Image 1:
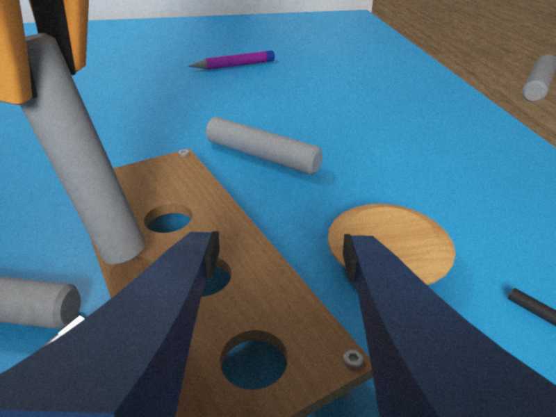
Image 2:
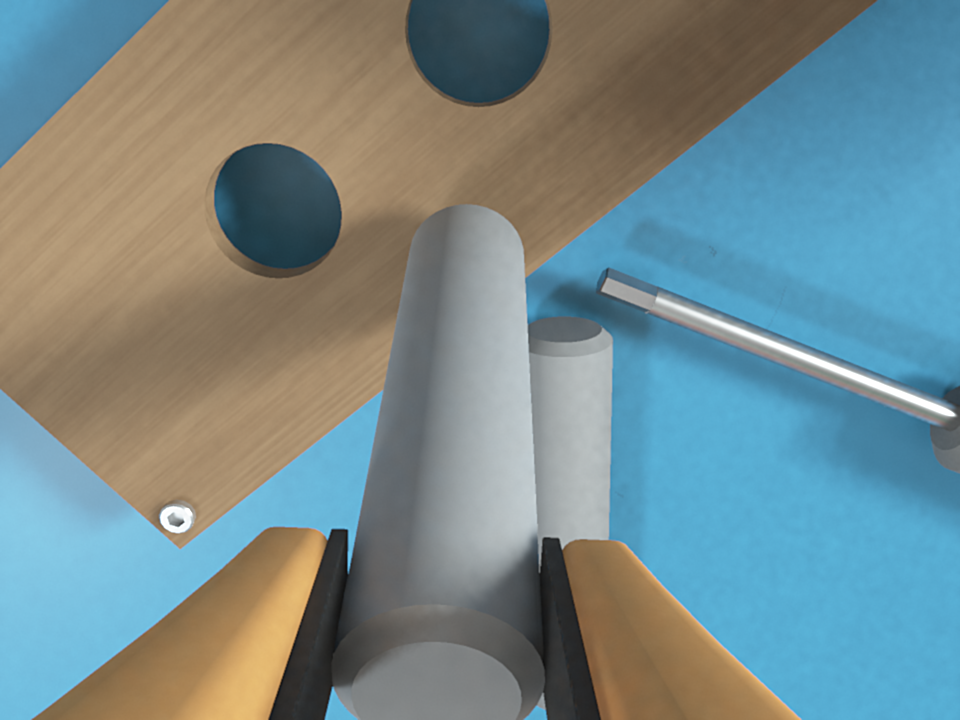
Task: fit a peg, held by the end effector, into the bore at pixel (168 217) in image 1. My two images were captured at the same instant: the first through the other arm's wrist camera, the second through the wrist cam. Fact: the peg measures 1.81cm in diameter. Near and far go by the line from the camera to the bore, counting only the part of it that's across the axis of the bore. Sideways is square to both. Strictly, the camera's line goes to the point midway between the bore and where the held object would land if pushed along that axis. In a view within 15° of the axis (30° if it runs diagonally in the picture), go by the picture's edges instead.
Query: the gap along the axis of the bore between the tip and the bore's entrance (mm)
6
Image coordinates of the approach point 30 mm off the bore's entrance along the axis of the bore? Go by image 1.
(157, 162)
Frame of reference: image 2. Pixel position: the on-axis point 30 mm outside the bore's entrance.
(226, 263)
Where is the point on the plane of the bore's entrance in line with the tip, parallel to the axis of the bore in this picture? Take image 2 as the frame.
(467, 243)
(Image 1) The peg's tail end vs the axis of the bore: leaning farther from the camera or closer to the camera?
Farther
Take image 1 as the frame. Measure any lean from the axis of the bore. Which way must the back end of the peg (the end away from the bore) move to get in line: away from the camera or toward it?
Toward it
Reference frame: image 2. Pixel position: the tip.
(467, 252)
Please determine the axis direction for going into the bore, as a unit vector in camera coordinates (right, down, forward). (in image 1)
[0.01, 0.80, 0.60]
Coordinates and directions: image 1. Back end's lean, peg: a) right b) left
b
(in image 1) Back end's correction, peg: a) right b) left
a
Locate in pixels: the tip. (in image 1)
(125, 252)
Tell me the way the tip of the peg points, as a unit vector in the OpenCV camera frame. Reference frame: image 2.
[0.02, -0.54, 0.84]
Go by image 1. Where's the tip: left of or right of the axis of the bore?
Left
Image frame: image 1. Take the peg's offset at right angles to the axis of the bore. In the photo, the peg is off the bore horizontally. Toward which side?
The left side
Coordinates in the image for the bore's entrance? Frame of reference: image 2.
(273, 212)
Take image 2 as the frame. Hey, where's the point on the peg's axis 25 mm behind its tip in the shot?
(461, 332)
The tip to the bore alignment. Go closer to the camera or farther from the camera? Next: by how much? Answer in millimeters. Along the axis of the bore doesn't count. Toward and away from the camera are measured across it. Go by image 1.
24 mm farther
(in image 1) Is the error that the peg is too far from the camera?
No
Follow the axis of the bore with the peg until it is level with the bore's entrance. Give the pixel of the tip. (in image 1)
(128, 262)
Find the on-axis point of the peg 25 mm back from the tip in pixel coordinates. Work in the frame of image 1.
(100, 202)
